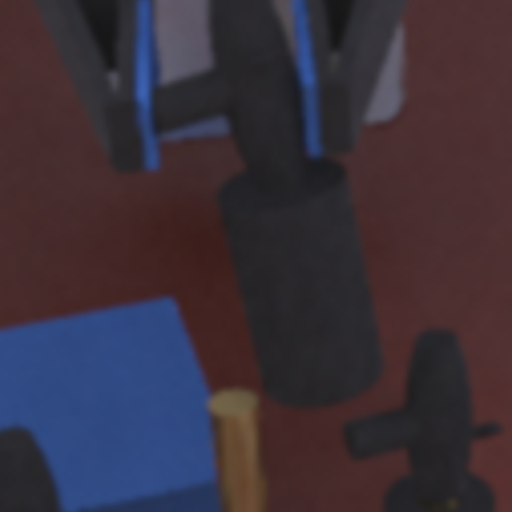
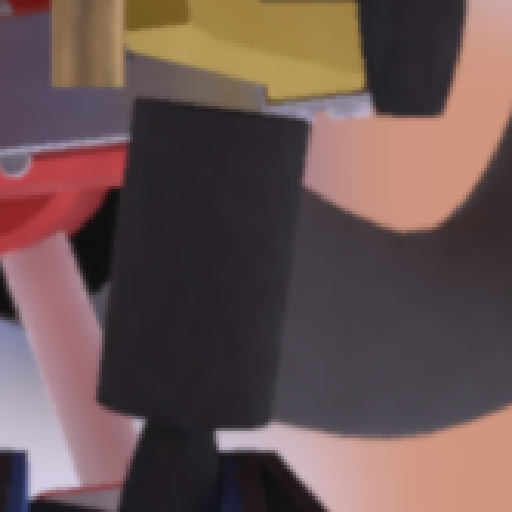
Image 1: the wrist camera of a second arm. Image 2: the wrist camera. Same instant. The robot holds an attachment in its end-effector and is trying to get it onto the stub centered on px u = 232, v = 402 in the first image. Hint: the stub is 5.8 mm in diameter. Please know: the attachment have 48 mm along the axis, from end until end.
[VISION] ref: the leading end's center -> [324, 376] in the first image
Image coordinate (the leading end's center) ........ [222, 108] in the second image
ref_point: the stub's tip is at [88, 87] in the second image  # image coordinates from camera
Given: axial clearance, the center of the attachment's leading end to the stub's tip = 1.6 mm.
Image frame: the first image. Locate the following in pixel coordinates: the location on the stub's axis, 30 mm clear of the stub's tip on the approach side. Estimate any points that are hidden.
[207, 159]
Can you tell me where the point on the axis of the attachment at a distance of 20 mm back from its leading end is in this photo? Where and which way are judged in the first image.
[289, 220]
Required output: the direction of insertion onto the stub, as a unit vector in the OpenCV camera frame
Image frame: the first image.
[0.12, 0.87, 0.48]
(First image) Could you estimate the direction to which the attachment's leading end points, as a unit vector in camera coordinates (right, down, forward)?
[0.24, 0.85, 0.46]
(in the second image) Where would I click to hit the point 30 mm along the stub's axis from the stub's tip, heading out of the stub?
[89, 455]
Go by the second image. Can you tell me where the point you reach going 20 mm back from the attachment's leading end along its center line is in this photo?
[189, 355]
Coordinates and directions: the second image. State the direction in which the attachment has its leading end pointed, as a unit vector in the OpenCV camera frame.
[0.13, -0.99, -0.10]
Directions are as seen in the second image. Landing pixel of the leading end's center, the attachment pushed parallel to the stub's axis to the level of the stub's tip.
[222, 87]
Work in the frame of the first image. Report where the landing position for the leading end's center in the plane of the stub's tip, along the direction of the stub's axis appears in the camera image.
[324, 388]
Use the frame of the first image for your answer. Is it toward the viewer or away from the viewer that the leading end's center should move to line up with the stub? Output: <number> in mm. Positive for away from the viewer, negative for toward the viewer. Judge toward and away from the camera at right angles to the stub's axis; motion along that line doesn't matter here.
-1
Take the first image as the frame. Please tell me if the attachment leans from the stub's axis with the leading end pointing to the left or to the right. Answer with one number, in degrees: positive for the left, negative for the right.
-7
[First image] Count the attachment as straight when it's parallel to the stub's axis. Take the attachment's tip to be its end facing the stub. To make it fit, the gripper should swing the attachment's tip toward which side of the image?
Left
